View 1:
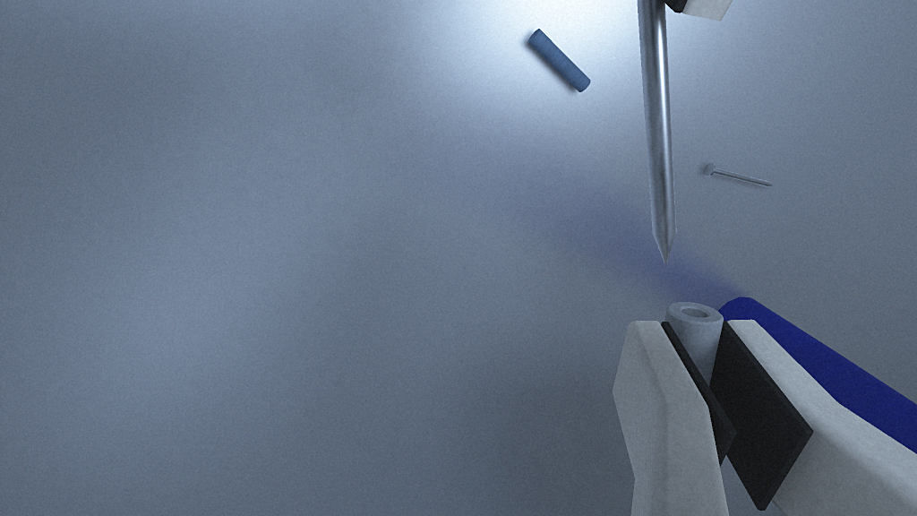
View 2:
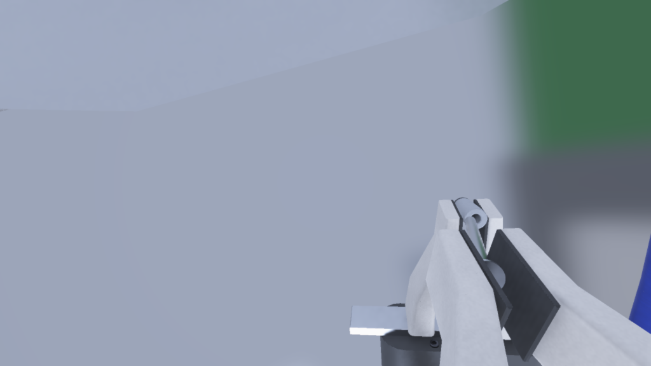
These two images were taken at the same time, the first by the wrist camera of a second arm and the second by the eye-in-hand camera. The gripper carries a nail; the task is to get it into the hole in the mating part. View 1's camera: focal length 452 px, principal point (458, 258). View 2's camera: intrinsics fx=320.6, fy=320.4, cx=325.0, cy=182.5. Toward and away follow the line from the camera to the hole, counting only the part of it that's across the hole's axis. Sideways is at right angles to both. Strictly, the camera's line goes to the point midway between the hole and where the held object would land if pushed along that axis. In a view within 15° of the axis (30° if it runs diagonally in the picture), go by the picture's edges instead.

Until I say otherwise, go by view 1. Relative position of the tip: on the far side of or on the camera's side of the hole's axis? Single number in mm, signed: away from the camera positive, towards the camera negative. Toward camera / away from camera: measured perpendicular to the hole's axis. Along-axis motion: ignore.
0.4
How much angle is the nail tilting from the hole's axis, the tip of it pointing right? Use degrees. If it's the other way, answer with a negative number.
10
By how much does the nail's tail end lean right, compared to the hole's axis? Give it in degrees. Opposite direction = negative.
-10
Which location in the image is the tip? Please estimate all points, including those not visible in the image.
(666, 262)
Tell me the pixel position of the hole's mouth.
(694, 311)
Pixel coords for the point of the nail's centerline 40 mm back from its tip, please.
(653, 47)
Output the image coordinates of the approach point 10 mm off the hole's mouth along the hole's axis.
(703, 264)
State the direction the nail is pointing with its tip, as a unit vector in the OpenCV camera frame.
[0.20, 0.93, 0.31]
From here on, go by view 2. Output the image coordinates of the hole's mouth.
(476, 218)
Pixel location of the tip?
(469, 217)
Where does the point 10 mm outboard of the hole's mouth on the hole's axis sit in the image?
(483, 225)
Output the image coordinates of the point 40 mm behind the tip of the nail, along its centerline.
(478, 249)
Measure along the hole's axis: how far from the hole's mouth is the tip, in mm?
9.0 mm
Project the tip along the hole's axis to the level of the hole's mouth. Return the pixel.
(463, 211)
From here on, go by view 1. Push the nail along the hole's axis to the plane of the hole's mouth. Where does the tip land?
(659, 304)
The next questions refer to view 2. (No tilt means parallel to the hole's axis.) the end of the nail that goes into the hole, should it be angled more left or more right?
left
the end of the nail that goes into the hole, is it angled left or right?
right
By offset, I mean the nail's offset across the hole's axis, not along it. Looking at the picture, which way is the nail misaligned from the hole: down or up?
Up
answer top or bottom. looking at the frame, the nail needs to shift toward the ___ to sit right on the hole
bottom
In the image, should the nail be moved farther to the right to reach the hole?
Yes
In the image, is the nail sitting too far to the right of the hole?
No
